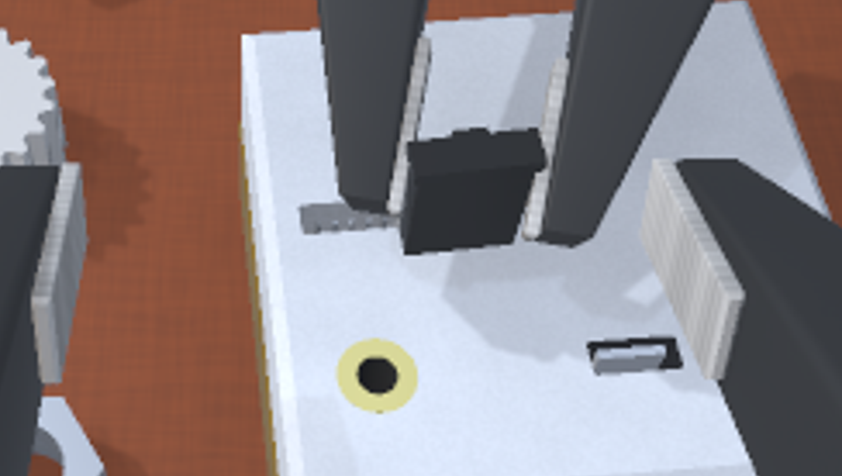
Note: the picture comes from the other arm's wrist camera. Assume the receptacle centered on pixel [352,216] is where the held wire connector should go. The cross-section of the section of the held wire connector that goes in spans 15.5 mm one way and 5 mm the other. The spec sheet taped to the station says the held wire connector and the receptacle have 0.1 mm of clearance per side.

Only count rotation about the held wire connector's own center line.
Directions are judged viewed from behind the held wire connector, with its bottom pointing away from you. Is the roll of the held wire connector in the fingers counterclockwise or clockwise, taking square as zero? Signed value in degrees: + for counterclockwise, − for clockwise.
+20
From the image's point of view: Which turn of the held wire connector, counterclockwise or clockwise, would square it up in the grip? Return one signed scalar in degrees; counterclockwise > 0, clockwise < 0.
-20
